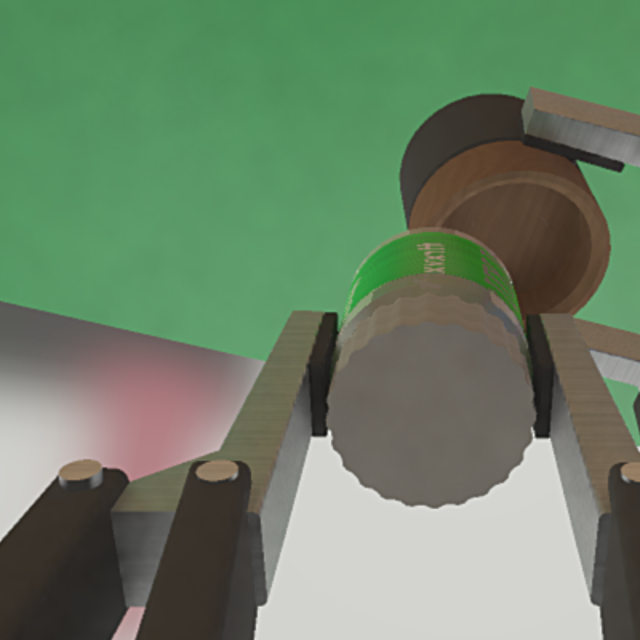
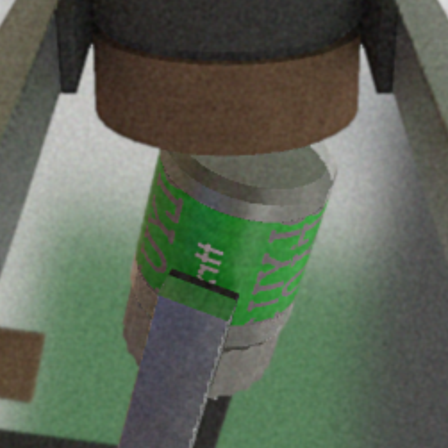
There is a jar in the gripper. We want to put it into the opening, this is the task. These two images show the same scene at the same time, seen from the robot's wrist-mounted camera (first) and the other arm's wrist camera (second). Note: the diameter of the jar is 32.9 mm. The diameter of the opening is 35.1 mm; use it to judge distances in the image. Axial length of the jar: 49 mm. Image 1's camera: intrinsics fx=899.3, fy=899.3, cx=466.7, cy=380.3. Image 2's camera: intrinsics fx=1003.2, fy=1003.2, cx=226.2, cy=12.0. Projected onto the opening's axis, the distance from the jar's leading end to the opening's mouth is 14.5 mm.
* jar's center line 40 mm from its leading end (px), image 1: (431, 392)
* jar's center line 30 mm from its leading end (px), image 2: (217, 264)
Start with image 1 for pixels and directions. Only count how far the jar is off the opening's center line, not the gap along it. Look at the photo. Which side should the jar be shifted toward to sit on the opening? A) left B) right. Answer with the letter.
B
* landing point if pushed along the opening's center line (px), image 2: (254, 64)
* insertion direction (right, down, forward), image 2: [0.00, -0.96, -0.28]
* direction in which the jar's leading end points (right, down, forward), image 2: [0.22, -0.87, -0.43]
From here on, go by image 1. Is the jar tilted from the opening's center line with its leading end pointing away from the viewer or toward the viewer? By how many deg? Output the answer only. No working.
away, 16 degrees
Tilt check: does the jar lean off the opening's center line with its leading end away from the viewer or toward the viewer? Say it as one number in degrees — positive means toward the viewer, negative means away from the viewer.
-16
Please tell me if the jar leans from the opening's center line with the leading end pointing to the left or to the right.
right
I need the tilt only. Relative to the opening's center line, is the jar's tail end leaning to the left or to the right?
left
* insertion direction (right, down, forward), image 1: [-0.14, -0.64, 0.76]
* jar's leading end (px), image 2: (253, 139)
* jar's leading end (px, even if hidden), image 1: (432, 305)
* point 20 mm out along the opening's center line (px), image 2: (226, 213)
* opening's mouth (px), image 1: (513, 261)
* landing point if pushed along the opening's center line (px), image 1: (424, 265)
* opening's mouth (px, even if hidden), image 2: (226, 101)
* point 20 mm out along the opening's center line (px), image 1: (531, 316)
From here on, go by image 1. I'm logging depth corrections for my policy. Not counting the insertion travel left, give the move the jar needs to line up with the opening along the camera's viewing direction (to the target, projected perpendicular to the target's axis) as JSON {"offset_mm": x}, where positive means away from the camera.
{"offset_mm": 5}
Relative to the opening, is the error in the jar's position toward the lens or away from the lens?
Toward the lens
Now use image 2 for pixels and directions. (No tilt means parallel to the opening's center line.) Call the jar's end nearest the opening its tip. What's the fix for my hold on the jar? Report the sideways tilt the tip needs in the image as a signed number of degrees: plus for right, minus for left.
-13°
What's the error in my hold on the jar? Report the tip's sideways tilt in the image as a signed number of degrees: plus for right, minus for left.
13°
